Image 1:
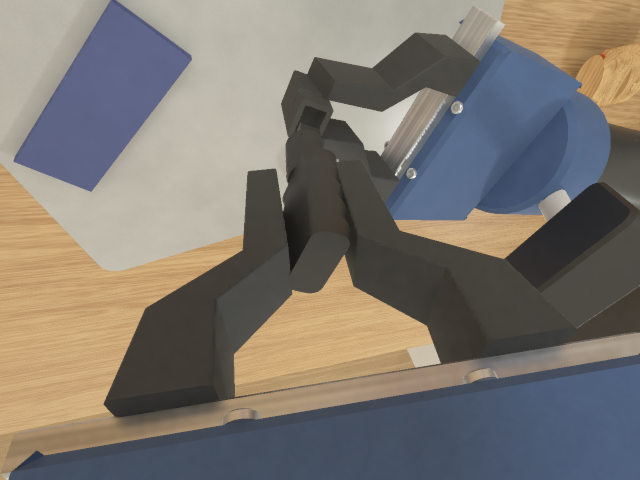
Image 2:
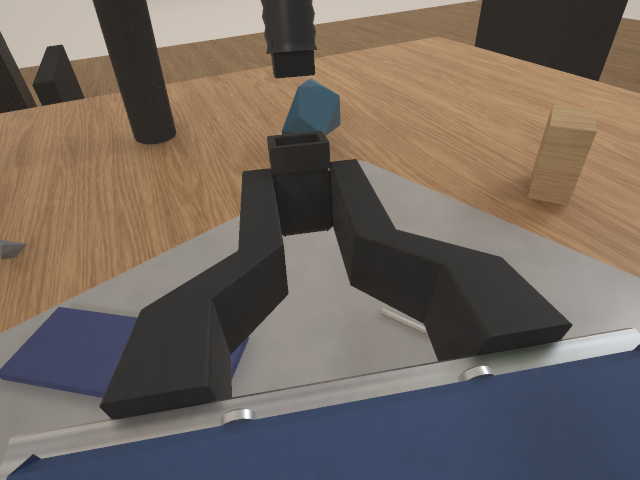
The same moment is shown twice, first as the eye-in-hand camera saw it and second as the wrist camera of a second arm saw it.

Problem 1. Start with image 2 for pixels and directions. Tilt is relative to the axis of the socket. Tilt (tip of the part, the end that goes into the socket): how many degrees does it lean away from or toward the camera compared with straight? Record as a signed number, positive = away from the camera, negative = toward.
-5°
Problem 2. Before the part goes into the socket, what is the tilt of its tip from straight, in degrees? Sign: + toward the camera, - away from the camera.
+5°
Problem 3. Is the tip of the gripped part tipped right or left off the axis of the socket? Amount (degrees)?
right, 1 deg
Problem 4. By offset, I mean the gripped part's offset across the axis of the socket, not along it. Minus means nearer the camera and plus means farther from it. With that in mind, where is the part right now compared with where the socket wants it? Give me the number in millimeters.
+4.8 mm
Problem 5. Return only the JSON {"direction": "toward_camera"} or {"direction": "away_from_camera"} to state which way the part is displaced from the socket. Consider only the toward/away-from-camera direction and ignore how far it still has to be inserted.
{"direction": "away_from_camera"}
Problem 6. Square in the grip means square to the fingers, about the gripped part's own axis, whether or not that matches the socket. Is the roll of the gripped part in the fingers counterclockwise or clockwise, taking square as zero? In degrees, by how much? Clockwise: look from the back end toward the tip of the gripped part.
clockwise, 24 deg
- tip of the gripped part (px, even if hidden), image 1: (304, 138)
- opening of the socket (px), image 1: (310, 123)
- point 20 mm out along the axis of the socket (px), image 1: (320, 156)
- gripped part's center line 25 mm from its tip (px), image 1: (309, 186)
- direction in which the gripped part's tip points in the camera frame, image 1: [-0.08, -0.68, 0.72]
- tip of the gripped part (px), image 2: (294, 76)
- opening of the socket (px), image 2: (297, 139)
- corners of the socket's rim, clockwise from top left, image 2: (274, 137), (315, 133), (320, 141), (276, 145)
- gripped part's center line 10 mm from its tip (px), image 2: (289, 29)
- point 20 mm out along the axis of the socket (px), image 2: (289, 49)
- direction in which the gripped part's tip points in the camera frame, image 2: [0.07, 0.91, 0.41]
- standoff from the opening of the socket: 13.8 mm
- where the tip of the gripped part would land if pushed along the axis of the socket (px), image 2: (298, 134)
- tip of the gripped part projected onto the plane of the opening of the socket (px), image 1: (298, 116)
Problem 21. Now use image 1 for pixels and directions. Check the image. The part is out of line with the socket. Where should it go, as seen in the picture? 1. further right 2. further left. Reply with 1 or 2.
1
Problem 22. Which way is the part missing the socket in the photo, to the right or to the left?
It's missing it to the left.
